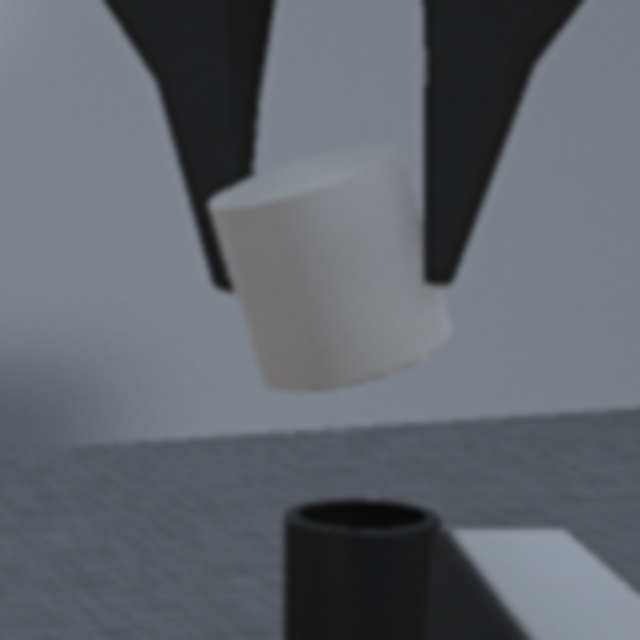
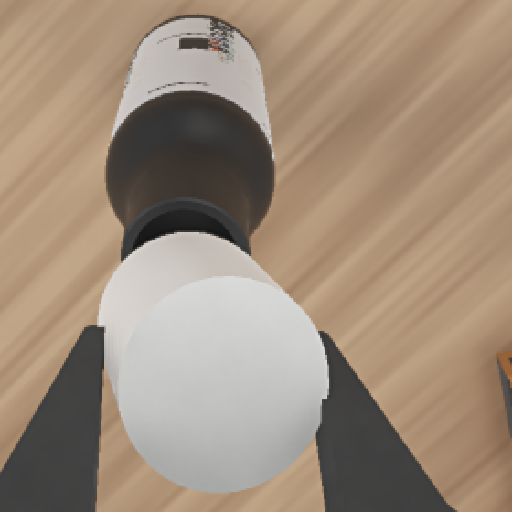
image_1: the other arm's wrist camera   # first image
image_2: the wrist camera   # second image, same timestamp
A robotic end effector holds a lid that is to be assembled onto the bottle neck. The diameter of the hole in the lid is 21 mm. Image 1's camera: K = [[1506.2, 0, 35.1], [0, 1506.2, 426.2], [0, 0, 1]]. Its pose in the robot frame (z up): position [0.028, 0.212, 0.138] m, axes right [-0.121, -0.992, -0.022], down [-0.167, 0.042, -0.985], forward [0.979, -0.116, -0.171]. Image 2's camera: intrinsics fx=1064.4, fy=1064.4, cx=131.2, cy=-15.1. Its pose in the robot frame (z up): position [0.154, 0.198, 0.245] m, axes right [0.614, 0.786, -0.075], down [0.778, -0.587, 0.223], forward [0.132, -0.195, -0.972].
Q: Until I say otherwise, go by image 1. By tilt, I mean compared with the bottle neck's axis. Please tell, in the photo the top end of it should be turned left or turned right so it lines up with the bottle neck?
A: right
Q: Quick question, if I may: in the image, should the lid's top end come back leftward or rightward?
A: It should come back 15.4° rightward.
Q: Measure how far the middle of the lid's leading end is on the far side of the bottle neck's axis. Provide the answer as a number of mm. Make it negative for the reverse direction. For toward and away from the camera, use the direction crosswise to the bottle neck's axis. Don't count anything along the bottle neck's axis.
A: -1.4
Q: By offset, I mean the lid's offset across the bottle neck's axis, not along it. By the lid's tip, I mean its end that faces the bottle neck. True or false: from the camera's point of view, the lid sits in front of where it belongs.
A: True
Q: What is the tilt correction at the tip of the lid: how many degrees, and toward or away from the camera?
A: 9.7° toward the camera
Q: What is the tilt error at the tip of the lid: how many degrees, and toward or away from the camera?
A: 9.7° away from the camera
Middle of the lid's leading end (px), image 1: (354, 355)
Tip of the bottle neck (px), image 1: (362, 514)
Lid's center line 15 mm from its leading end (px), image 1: (323, 245)
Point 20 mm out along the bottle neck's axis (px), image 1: (364, 363)
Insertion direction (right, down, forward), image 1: [0.02, 0.99, 0.17]
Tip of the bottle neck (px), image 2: (185, 259)
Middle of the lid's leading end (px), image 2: (186, 321)
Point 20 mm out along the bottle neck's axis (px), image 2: (181, 327)
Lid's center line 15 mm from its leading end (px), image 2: (208, 357)
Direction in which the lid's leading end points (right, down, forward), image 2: [-0.13, 0.02, 0.99]
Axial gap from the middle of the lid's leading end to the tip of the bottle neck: 21.2 mm
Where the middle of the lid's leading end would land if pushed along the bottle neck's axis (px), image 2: (190, 249)
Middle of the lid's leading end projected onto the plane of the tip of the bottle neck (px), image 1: (352, 516)
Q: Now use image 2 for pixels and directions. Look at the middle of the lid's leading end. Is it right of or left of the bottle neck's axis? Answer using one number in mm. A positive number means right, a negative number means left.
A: 0.7
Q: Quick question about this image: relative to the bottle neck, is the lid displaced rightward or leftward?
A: It's displaced rightward.
